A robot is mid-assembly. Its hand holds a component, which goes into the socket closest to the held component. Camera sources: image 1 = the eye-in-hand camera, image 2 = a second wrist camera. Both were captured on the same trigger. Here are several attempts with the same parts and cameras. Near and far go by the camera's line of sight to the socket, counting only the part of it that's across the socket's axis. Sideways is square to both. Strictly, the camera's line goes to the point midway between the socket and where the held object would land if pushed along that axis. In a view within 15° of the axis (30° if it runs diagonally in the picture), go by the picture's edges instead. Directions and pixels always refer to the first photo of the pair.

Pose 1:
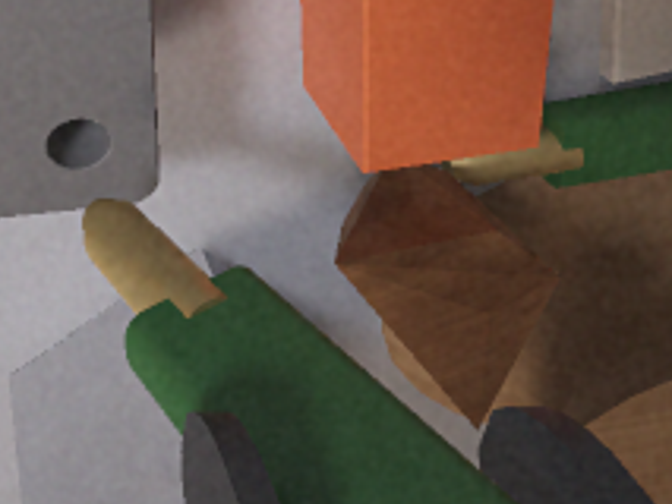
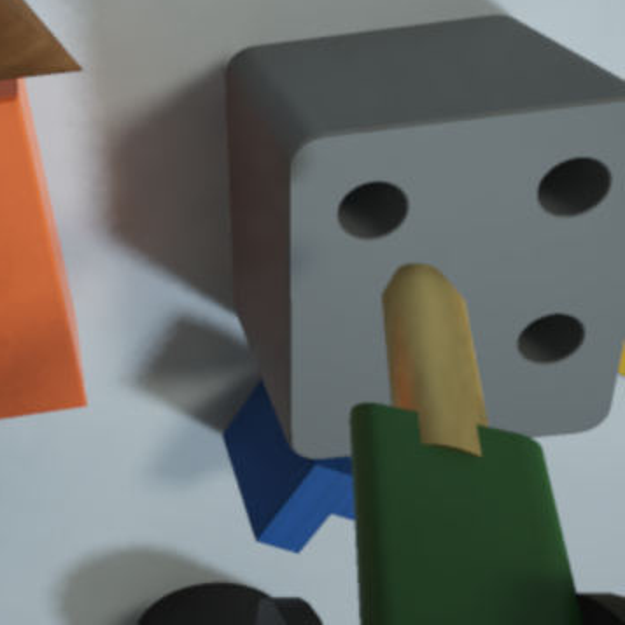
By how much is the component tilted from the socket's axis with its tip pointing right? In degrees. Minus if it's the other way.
-22
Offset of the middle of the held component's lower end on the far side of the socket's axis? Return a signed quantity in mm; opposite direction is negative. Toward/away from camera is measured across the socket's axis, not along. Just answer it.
-0.2
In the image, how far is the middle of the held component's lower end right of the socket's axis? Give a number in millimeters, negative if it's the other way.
0.3
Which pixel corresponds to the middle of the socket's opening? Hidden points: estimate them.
(78, 145)
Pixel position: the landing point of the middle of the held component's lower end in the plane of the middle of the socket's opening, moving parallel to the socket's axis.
(80, 143)

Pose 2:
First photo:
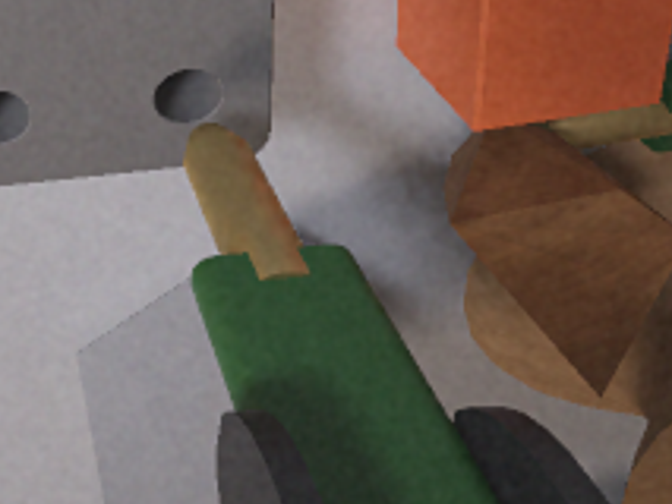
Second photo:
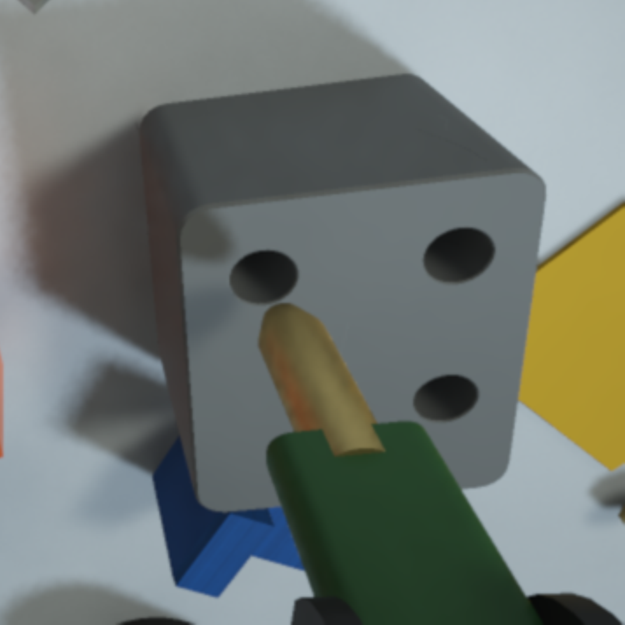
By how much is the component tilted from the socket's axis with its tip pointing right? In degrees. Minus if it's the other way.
0
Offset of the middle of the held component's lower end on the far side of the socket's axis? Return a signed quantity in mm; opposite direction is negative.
0.0
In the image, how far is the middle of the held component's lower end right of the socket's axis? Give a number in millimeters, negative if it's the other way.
0.0
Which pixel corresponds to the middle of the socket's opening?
(188, 97)
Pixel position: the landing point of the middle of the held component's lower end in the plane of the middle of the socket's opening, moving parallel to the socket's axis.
(188, 97)

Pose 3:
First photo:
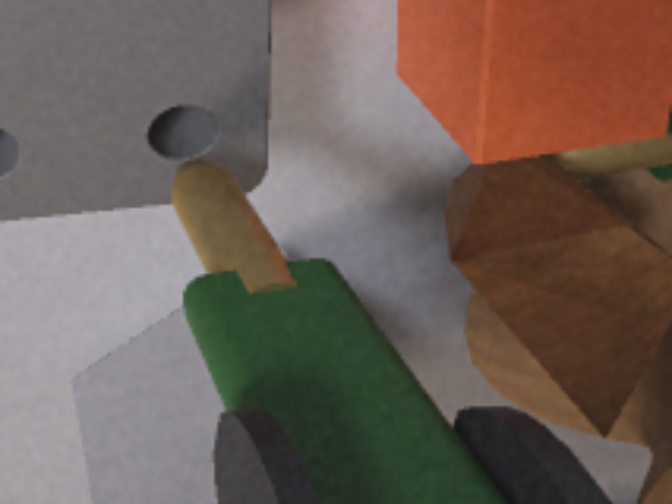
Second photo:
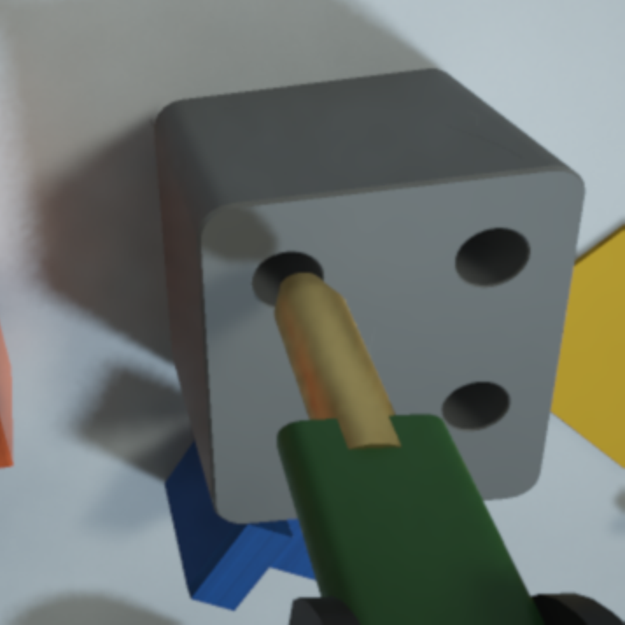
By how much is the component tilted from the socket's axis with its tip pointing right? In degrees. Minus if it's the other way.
-5
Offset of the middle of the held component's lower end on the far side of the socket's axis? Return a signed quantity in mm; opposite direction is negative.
2.8
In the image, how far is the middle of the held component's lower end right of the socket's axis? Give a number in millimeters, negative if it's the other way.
-0.9
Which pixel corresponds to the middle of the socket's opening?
(183, 133)
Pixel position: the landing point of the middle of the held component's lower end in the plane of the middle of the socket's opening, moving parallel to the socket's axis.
(183, 150)

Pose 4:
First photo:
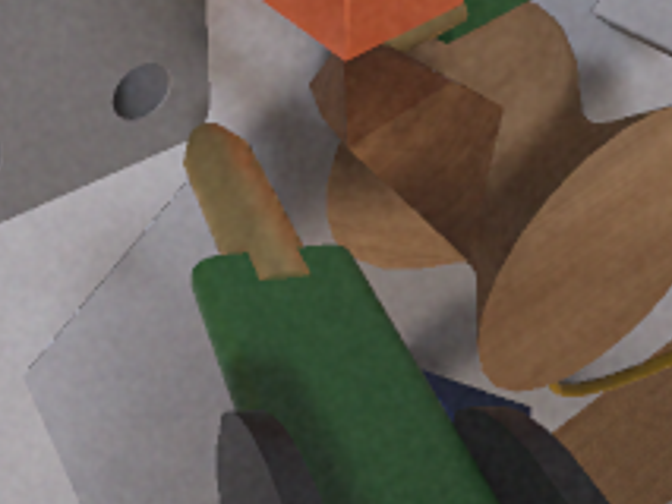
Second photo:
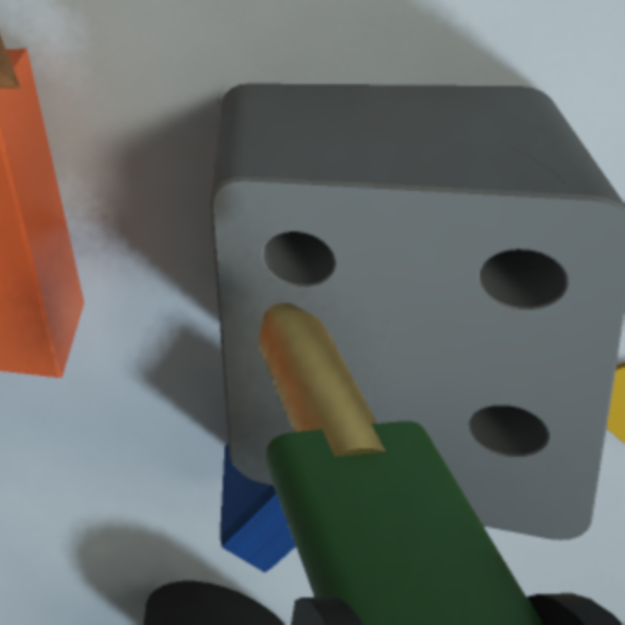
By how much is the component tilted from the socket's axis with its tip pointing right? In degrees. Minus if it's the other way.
16
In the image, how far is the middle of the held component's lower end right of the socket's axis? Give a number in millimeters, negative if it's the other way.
2.2
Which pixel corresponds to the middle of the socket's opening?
(142, 92)
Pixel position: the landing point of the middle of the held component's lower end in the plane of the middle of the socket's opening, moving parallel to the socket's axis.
(156, 83)

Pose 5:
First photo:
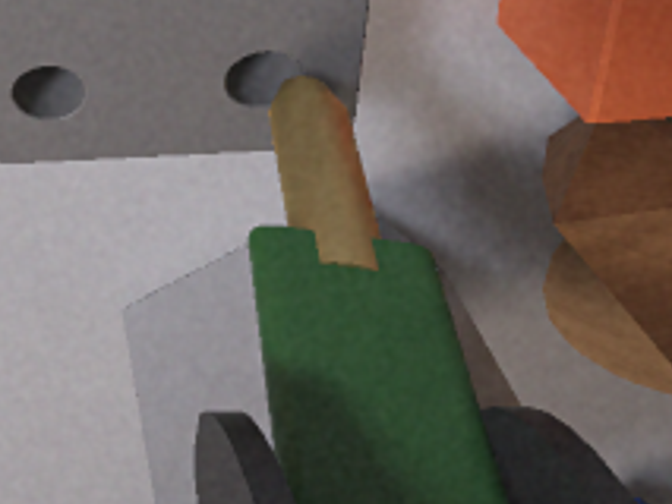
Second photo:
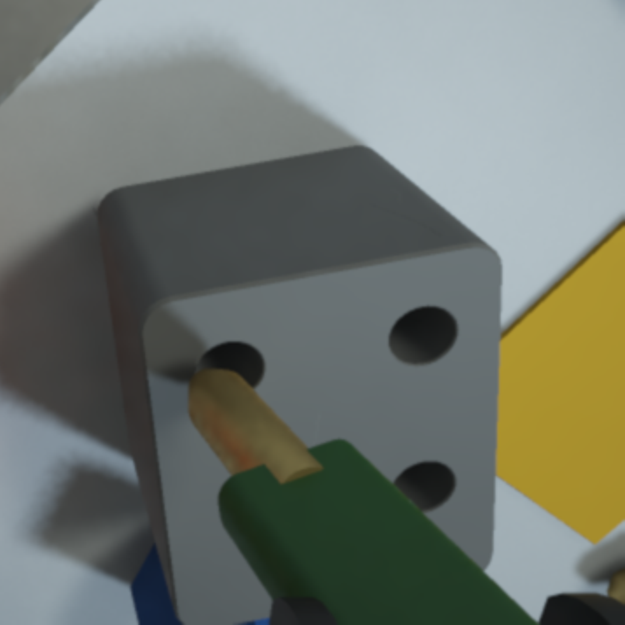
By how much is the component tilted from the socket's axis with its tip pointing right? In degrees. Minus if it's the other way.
13
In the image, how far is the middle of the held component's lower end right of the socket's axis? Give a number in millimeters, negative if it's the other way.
3.6
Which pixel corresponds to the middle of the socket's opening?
(264, 80)
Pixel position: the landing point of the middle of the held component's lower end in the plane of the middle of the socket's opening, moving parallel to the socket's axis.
(297, 77)

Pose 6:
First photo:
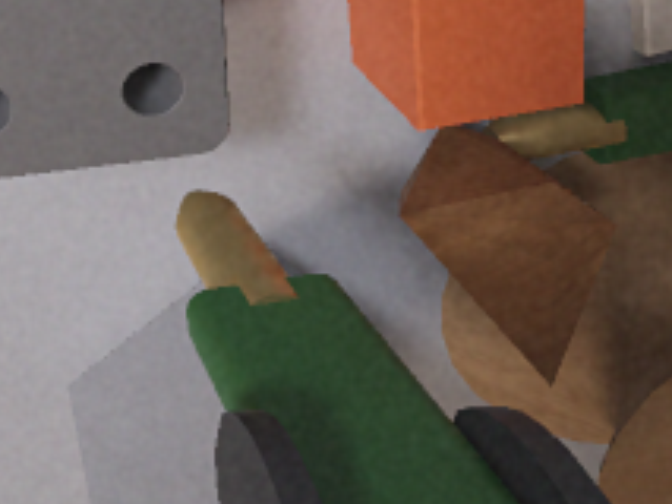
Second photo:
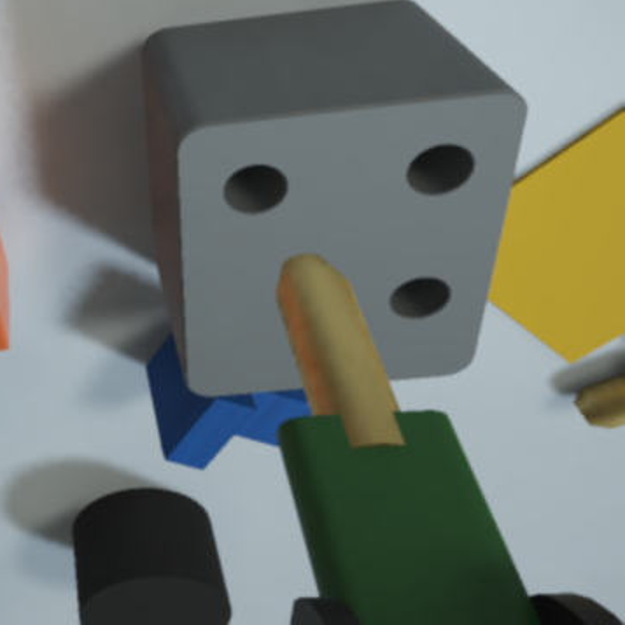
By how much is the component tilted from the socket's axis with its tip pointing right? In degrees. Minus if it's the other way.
-5
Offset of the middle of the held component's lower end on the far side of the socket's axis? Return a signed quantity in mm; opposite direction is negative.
4.2
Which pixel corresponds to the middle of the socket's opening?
(153, 90)
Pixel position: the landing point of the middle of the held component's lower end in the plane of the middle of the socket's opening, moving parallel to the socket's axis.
(155, 115)
